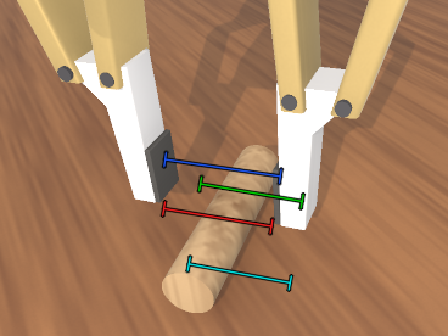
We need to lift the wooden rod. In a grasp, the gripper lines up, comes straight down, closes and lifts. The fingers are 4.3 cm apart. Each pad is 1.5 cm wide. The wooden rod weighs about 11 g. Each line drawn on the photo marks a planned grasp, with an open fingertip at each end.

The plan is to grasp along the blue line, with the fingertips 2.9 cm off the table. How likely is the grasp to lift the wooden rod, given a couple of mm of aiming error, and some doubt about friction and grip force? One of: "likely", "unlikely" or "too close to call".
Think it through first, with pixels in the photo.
Open fingertips: (165, 159) and (280, 176)
Way in: clear.
Between the pads: nothing. They close 1.2 cm short of it.
Answer: unlikely
